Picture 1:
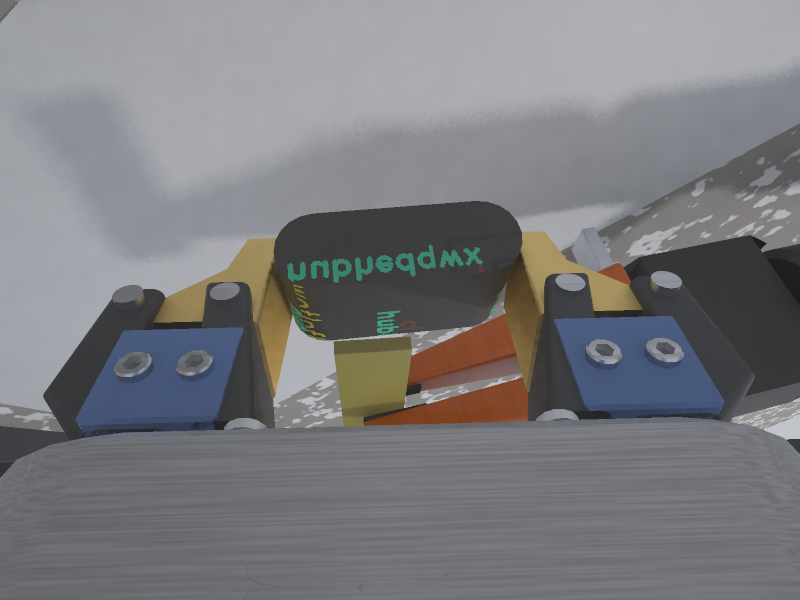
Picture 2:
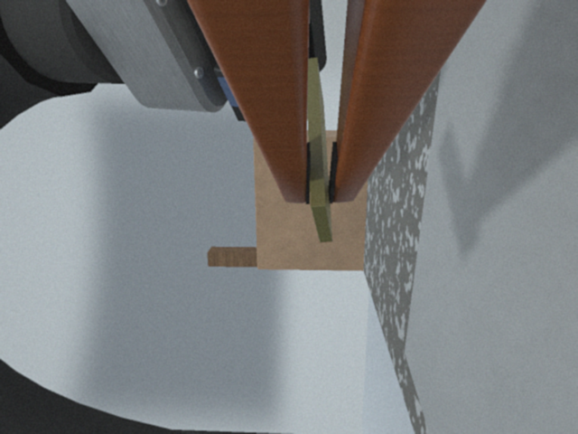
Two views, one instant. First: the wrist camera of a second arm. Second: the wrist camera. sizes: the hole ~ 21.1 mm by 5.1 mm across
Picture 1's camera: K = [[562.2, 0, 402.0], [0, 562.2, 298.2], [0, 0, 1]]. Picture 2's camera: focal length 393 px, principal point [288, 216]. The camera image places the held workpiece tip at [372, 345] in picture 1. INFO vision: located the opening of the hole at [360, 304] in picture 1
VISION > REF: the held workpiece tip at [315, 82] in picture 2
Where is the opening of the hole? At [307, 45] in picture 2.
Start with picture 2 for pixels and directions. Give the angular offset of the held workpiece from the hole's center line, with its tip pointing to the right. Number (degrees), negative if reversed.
+5
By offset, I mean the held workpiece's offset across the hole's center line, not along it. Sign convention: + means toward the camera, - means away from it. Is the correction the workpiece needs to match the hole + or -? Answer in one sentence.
The correction is -.
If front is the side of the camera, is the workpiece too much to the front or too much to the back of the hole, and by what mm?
Too much to the front, 2.4 mm.
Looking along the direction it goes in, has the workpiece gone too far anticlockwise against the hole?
Yes
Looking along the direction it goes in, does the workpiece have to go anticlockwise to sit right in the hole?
No
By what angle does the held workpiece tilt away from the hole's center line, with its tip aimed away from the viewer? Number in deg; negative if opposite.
-1
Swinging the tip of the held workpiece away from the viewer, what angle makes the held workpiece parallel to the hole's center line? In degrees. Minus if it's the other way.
+1
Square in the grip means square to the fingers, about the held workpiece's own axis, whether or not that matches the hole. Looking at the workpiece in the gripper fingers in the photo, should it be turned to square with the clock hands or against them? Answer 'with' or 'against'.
with
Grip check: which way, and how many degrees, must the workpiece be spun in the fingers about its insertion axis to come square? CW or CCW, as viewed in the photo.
CW 9°
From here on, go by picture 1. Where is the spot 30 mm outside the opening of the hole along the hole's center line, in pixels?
[363, 353]
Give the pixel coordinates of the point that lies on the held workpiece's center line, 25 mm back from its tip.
[372, 382]
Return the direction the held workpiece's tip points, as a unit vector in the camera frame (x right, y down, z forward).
[0.05, -0.51, -0.86]
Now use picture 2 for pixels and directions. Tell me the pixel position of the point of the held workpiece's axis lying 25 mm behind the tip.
[317, 134]
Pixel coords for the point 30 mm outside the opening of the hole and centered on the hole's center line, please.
[317, 96]
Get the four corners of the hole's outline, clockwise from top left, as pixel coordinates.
[297, 21], [311, 19], [316, 67], [304, 69]
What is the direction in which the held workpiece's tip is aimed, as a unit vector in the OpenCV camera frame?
[0.00, -0.85, 0.53]
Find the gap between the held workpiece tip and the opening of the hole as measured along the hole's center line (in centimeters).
2.52 cm
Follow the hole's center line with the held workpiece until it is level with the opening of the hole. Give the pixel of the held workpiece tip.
[307, 40]
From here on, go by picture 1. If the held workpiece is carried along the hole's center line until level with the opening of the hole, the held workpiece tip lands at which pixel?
[372, 303]
